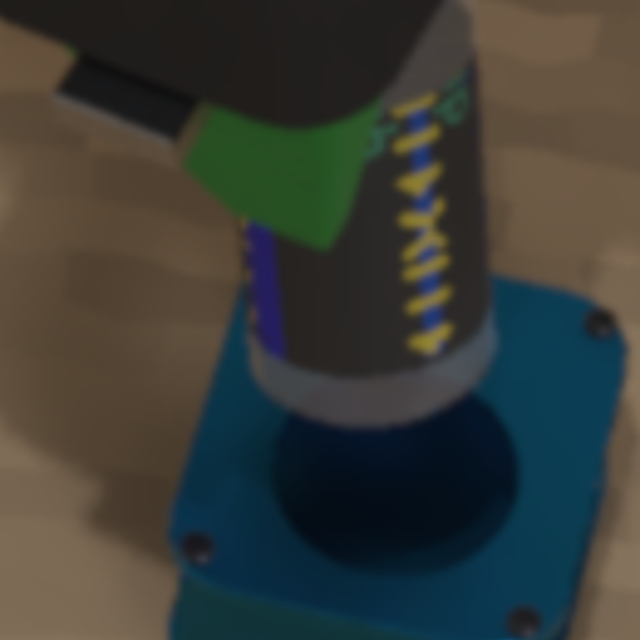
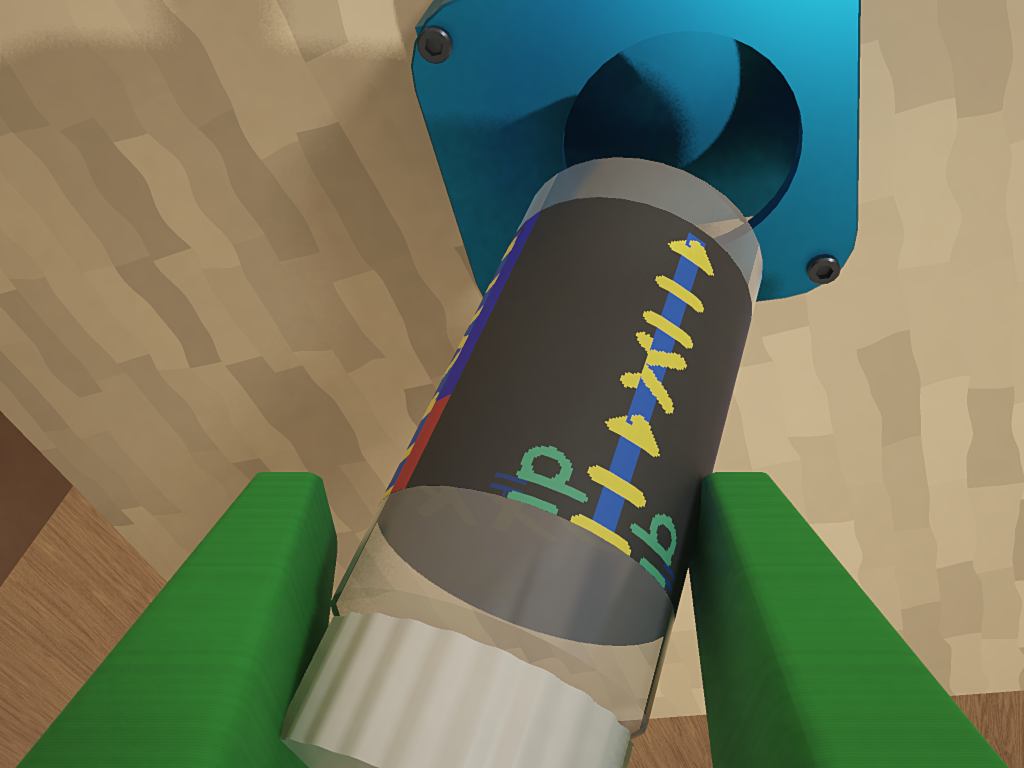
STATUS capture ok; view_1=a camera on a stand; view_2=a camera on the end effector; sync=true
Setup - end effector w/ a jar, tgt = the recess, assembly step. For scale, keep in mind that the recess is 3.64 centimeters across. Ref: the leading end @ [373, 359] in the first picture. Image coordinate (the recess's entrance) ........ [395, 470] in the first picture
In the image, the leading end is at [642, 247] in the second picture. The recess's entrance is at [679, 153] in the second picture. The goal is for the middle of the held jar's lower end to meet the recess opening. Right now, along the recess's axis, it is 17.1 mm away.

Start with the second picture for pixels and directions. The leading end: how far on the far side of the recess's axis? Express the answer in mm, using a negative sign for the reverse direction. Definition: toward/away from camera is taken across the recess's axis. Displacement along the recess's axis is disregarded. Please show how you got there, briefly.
The second picture: leading end at [642, 247], recess at [679, 153]
The first picture: leading end at [373, 359], recess at [395, 470]
Let g be the gap along the axis, d the offset away from the second picture's camera, and s the offset to the right in the second picture
s ≈ -5.8 mm
In the second picture it looks 12.5 mm out along the axis: 0.41 g + 0.91 d + 0.05 s = 12.5
In the first picture it looks 15.4 mm out along the axis: 0.55 g + 0.21 d - 0.81 s = 15.4
Solving: g = 17.0 mm, d = 6.4 mm
Final answer: 6.4

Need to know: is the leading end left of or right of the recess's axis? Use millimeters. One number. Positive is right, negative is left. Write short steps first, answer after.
Leading end at [642, 247], recess at [679, 153]
Gap along the axis ≈ 17.1 mm
Pushed straight in, it lands at [642, 193]
Its miss has a component of 37.6 px left
Scale that way ≈ 6.45 px/mm
Offset = 37.6 / 6.45 = 5.8 mm
Final answer: -5.8

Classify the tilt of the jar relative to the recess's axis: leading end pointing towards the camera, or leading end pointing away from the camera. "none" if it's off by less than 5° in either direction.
Towards

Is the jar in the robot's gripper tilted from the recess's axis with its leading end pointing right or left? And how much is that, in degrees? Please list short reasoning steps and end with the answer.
Leading end at [642, 247]
50 mm back along its center line: [528, 549]
If it were straight, that would be at [640, 505]
The difference has a component of 121.1 px left
At about 9.41 px/mm, that's 121.1 / 9.41 = 12.9 mm
Its rear end leans asin(12.9 / 50) = 15° that way, so its leading end points right
Final answer: Right, 15°

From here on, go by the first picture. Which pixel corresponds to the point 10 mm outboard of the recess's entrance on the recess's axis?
[399, 432]

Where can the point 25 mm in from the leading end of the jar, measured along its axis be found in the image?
[361, 215]

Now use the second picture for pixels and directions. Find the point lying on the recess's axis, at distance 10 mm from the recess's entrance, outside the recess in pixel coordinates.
[681, 182]

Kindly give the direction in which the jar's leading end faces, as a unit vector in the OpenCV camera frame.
[0.34, -0.77, 0.54]

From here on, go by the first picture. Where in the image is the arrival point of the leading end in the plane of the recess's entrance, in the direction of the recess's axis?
[367, 425]

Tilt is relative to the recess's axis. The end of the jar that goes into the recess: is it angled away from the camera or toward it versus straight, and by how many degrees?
Toward the camera, 18°

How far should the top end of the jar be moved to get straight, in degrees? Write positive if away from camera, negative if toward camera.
-18°
